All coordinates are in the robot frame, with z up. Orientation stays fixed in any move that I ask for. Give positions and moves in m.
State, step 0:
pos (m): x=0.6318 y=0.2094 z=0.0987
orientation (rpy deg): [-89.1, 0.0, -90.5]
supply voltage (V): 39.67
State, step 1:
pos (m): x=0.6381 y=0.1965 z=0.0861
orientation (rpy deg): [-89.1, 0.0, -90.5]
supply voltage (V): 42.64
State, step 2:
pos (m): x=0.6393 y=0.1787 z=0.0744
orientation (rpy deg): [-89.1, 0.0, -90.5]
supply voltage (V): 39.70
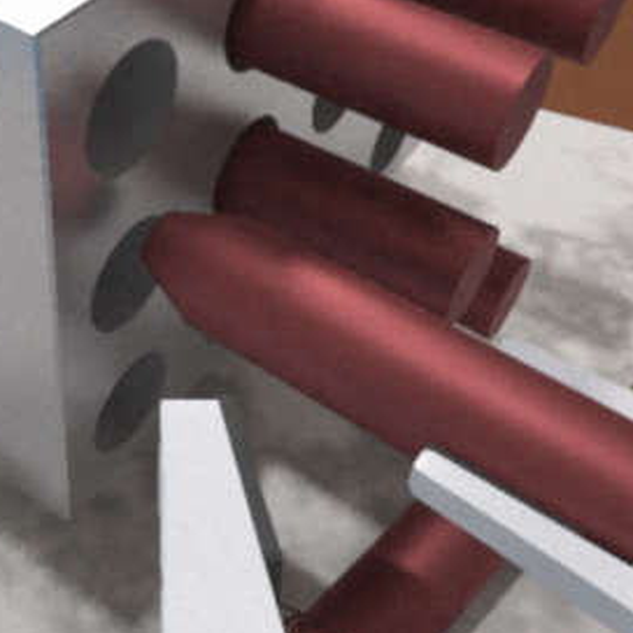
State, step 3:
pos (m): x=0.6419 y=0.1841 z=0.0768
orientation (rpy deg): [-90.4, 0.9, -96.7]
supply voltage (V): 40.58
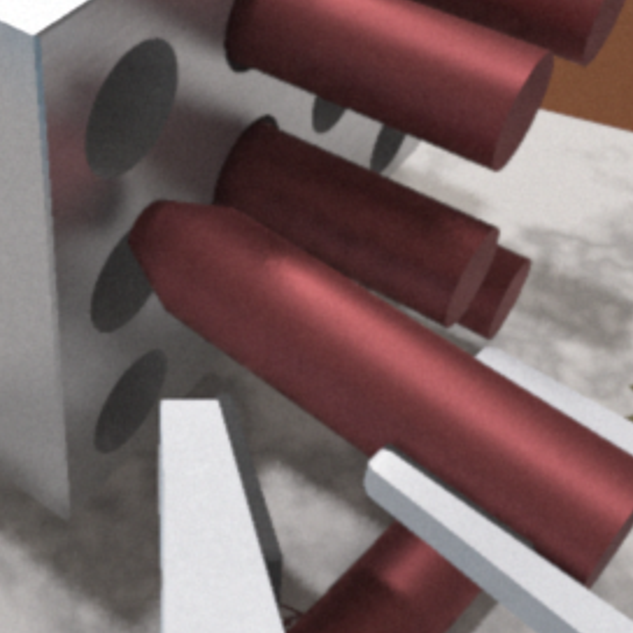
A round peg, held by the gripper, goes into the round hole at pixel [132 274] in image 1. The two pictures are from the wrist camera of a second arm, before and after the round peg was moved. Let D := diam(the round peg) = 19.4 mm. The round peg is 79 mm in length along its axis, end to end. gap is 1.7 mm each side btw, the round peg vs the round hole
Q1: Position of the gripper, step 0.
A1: x=0.6318 y=0.2094 z=0.0987
